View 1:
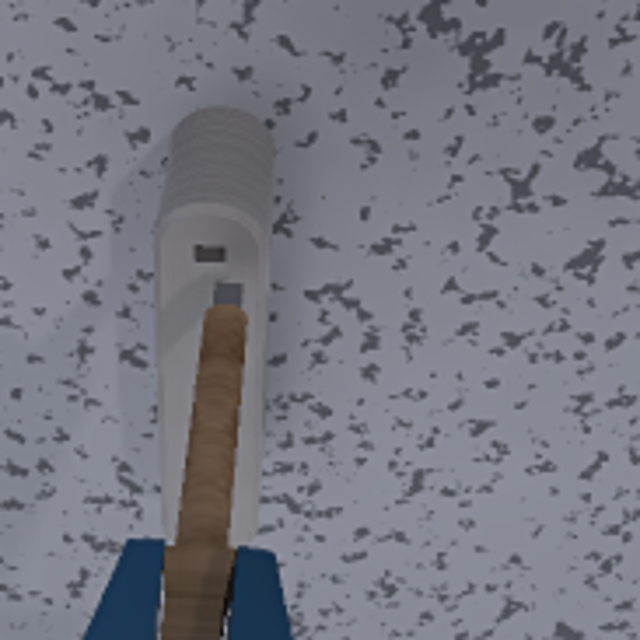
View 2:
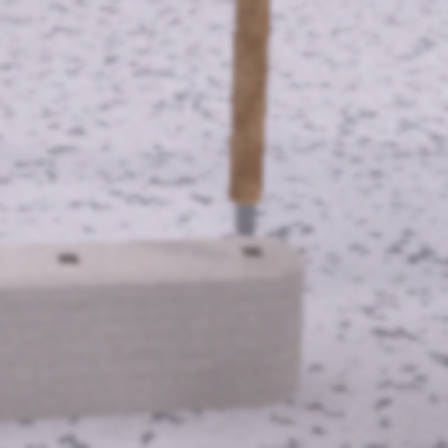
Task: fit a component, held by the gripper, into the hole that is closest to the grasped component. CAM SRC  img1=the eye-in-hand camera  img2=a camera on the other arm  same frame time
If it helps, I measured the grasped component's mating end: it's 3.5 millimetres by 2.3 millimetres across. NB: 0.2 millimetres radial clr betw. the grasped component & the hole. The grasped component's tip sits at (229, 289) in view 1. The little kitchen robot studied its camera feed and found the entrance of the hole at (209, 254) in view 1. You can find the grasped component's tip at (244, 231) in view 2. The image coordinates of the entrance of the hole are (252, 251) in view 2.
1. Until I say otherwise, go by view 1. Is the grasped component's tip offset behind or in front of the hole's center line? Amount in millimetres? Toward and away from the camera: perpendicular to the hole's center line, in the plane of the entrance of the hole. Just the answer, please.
2 mm behind

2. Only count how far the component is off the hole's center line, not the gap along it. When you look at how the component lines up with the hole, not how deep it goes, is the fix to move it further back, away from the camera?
No
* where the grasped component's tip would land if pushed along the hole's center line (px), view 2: (242, 259)

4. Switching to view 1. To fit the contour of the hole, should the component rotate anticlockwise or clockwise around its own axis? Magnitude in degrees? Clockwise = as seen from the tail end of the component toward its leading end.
Unclear from this view: probably between 24° clockwise and 10° anticlockwise. I'd look again from closer, or from another side.
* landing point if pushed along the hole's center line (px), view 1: (231, 265)
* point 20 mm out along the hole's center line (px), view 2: (257, 118)
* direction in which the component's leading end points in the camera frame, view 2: [-0.06, 0.95, 0.31]
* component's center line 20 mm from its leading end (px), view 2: (249, 95)

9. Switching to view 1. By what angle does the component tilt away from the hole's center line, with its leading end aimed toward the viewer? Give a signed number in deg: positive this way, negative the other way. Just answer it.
0
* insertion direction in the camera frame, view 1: [0.02, -0.58, 0.81]
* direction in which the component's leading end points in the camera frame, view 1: [0.02, -0.58, 0.81]
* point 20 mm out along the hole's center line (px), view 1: (194, 373)

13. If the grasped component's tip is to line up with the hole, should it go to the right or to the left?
left

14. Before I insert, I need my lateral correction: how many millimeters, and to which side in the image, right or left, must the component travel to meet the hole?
3 mm, left
